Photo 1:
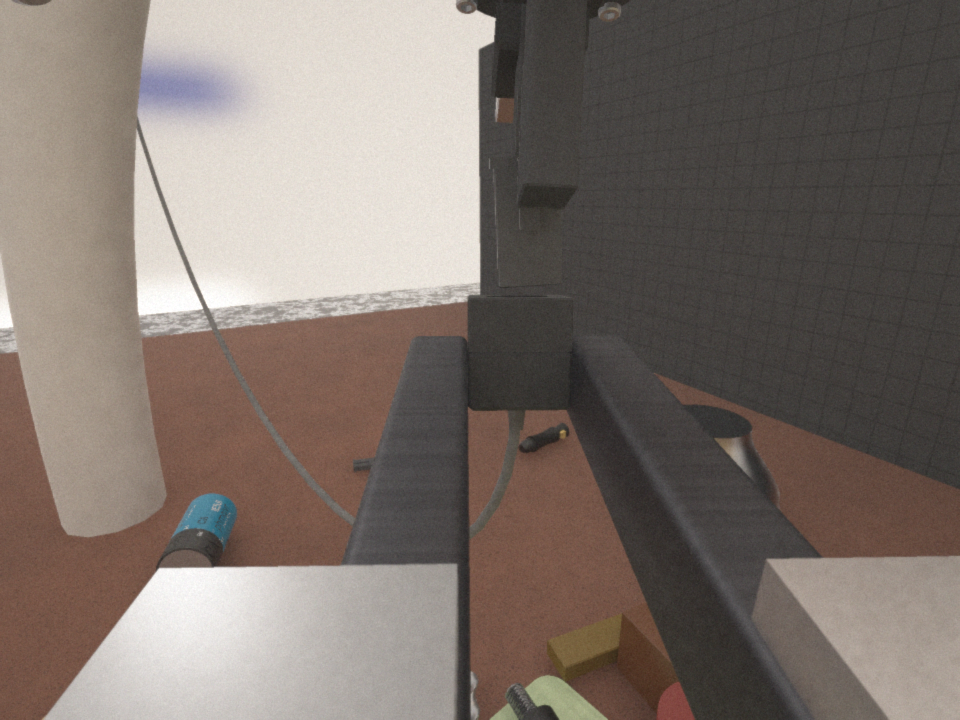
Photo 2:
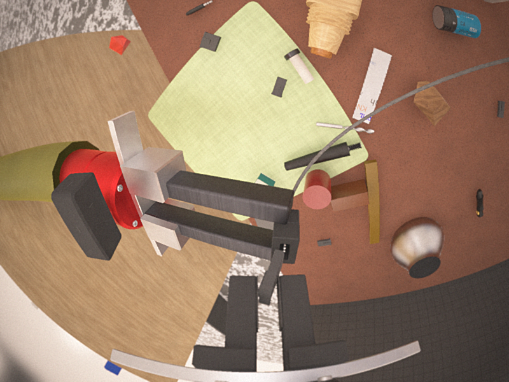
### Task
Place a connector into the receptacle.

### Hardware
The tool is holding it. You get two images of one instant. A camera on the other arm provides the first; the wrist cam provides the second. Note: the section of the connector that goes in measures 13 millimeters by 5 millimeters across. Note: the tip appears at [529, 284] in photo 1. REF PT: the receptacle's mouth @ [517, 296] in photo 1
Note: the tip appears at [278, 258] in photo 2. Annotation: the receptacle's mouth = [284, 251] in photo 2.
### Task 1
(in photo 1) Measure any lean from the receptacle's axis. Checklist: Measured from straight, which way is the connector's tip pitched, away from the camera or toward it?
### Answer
The tip is pitched 11° away from the camera.

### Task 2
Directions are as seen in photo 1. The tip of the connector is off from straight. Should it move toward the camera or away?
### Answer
toward

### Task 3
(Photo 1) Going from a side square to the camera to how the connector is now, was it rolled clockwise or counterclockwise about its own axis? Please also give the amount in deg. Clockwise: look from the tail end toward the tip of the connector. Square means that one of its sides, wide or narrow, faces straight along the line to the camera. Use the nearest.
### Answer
6 degrees counterclockwise

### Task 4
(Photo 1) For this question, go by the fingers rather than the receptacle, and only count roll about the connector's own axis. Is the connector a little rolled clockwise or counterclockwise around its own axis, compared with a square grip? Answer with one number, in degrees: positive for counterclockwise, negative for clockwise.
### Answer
-1

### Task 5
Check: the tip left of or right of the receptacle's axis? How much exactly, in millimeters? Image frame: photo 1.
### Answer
2.5 mm right

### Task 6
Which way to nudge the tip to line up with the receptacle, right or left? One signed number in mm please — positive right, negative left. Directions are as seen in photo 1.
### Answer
-2.5

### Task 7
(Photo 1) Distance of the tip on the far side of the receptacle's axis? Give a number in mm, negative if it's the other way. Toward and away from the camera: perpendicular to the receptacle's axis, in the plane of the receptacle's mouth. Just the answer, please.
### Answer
-2.3

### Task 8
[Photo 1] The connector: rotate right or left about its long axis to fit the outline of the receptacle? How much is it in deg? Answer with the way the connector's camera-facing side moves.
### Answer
1 degree right
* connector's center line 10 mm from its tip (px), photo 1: [528, 236]
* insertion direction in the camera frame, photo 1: [0.00, 0.98, 0.17]
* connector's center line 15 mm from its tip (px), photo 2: [271, 279]
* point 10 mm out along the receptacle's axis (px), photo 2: [283, 267]
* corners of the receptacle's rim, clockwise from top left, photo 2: [280, 243], [290, 244], [288, 259], [278, 259]
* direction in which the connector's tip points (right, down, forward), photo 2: [0.33, -0.50, 0.80]
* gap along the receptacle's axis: 2.7 mm
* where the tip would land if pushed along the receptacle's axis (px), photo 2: [279, 254]
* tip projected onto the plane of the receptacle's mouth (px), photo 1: [529, 296]
